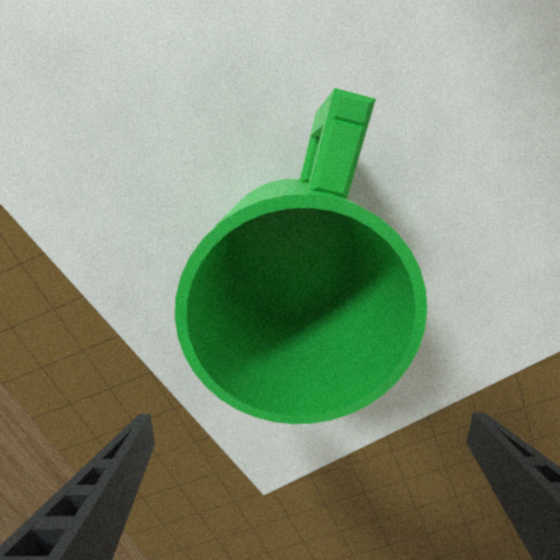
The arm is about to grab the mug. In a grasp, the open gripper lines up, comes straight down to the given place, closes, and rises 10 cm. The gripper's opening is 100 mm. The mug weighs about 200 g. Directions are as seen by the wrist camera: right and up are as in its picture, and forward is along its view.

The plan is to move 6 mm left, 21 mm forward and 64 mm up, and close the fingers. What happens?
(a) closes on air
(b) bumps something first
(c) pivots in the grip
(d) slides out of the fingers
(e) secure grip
e
